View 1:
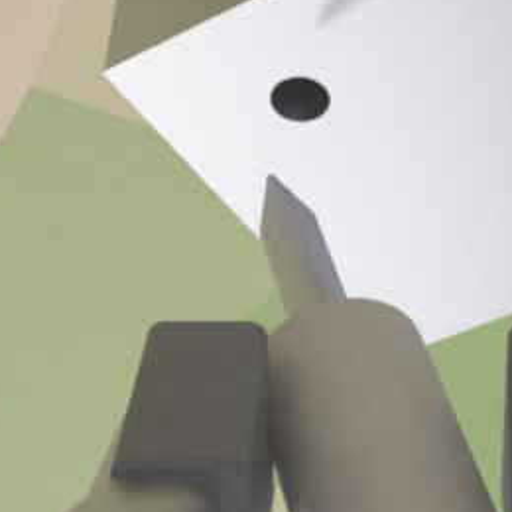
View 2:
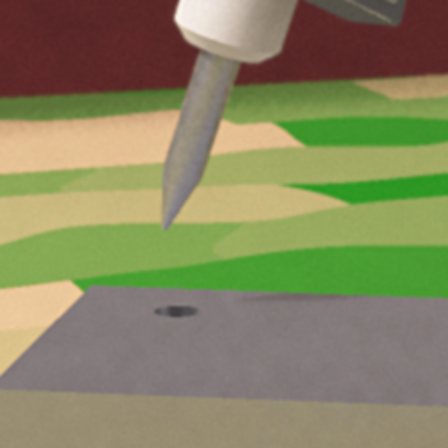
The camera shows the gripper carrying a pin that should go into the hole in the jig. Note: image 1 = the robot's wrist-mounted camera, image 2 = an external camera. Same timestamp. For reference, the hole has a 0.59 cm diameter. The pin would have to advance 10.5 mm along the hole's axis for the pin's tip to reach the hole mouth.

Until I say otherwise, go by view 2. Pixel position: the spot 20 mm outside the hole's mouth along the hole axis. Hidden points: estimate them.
(178, 158)
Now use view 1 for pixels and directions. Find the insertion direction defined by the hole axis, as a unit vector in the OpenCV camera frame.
[0.00, -0.77, 0.64]
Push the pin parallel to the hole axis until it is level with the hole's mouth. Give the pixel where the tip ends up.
(275, 99)
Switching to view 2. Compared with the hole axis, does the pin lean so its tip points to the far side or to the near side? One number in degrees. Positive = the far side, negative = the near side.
3
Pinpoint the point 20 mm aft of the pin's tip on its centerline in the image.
(211, 84)
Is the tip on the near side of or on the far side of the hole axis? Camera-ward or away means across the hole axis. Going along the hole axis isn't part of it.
far side
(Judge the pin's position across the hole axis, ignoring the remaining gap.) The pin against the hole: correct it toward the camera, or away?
toward the camera
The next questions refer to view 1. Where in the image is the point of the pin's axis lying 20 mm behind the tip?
(319, 313)
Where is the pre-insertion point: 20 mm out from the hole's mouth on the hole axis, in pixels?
(291, 253)
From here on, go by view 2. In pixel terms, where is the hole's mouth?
(177, 311)
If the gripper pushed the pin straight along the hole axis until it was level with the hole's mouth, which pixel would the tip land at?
(163, 308)
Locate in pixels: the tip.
(164, 229)
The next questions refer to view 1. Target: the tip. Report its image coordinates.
(270, 176)
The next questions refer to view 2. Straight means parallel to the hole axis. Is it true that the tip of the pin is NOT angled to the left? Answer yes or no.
no
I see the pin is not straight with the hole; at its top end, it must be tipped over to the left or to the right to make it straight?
It must be tipped to the left.
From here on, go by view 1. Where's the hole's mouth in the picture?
(300, 99)
